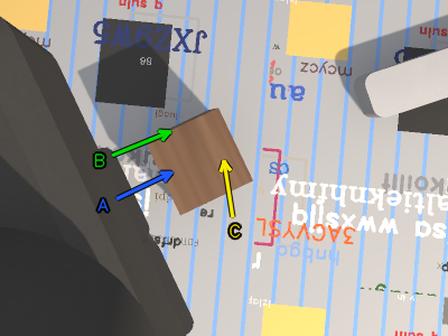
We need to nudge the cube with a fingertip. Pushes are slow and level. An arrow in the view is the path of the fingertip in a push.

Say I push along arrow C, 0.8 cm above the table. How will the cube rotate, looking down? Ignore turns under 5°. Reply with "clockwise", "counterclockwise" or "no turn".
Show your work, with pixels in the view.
The push goes from (232, 216) to (224, 161).
In the view, it goes mostly up.
The center of mass is at (195, 158).
The push's line passes right of the center of mass.
Pushing up, right of the center of mass, turns it counterclockwise.
Answer: counterclockwise
